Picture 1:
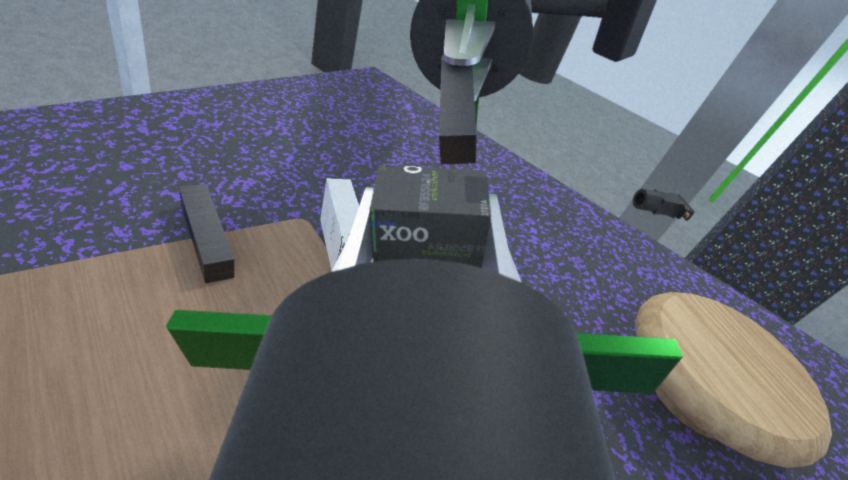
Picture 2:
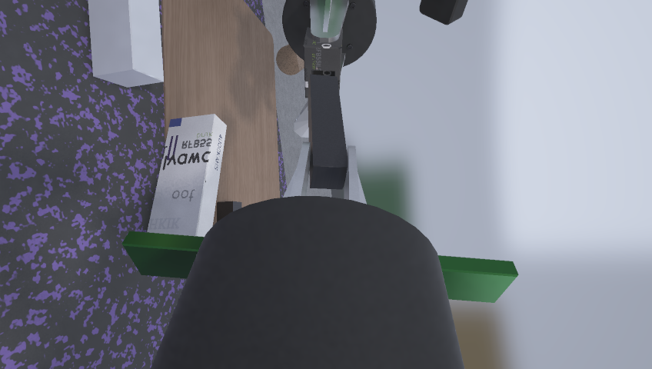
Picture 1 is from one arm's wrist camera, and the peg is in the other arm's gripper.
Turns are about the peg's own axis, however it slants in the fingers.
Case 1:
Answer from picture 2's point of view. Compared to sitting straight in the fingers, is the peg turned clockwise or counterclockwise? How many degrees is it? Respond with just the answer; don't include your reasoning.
4 deg clockwise
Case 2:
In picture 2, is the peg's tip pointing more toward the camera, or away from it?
away
